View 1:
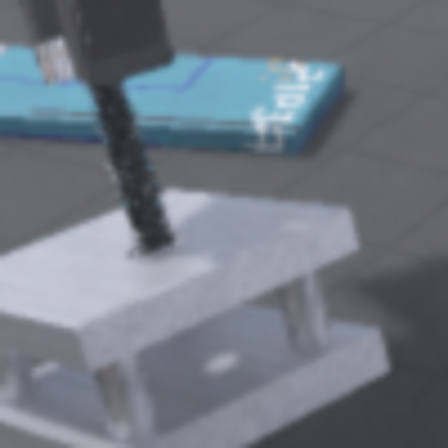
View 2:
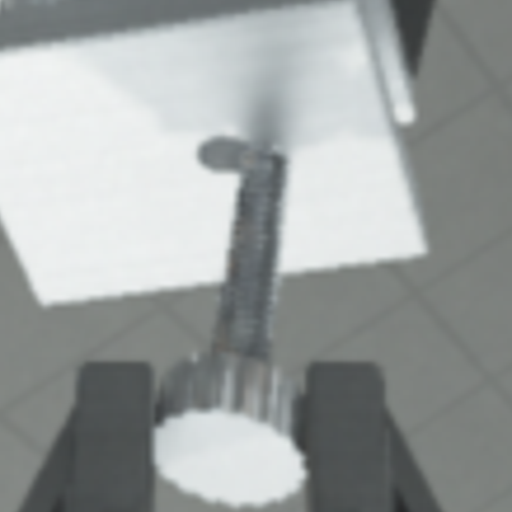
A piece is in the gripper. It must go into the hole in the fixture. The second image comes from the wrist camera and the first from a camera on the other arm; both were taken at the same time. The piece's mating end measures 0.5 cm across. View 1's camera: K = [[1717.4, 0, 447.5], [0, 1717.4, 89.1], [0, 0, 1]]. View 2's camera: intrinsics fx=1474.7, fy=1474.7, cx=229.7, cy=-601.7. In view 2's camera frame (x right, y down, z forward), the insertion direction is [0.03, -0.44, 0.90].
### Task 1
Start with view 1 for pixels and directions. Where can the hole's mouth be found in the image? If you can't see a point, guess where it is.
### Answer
(149, 249)
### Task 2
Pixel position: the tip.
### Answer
(158, 251)
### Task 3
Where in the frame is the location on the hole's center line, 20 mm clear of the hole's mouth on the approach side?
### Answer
(101, 77)
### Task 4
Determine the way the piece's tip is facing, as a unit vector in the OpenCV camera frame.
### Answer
[0.28, 0.95, 0.09]
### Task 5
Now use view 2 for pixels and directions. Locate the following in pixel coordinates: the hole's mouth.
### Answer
(224, 154)
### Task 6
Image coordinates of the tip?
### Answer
(266, 160)
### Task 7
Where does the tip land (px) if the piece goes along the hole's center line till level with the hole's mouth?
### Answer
(266, 156)
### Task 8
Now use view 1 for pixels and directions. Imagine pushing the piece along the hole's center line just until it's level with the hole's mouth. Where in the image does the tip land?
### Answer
(159, 255)
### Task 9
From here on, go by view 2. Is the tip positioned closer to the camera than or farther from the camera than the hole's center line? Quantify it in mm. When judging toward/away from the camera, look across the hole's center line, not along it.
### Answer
Farther, 0.1 mm
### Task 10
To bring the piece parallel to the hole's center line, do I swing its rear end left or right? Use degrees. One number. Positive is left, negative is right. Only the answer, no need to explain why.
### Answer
-7
